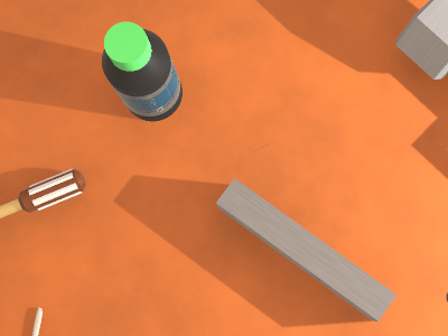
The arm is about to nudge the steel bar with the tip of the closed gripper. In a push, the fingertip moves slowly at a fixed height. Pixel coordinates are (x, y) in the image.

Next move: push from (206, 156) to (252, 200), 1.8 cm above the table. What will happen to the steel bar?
It slides along with almost no turn.
